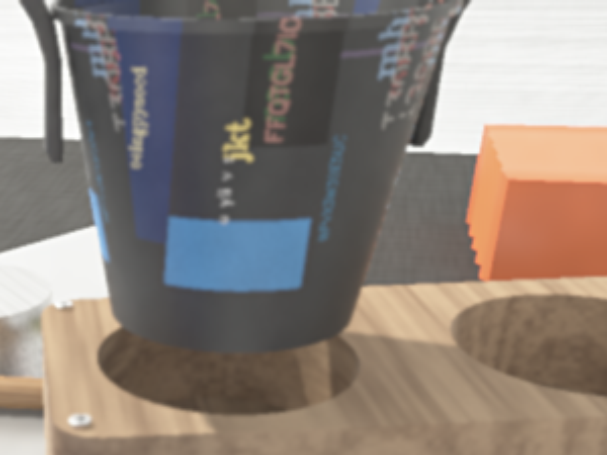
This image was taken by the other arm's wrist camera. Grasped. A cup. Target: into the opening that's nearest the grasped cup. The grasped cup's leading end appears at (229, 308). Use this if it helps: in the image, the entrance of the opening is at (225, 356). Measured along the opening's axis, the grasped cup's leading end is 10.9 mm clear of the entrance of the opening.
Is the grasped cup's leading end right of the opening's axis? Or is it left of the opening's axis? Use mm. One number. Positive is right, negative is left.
+0.1
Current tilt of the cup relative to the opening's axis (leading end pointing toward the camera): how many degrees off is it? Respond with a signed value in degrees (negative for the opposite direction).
+2
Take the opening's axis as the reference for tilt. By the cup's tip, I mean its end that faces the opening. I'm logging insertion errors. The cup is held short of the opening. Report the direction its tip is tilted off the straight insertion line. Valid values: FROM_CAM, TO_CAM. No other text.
TO_CAM
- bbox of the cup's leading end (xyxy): [111, 272, 351, 353]
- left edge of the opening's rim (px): (97, 350)
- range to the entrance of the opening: 23.5 cm
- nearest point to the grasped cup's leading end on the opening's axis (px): (229, 308)
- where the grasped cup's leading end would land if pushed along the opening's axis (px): (226, 356)
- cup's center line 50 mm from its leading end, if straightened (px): (246, 54)
